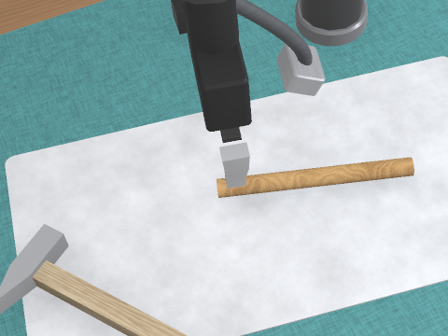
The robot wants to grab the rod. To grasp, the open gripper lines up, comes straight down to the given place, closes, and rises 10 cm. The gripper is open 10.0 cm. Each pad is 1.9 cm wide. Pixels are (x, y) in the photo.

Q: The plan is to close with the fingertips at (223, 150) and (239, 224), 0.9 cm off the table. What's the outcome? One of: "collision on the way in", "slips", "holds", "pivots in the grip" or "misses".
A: holds
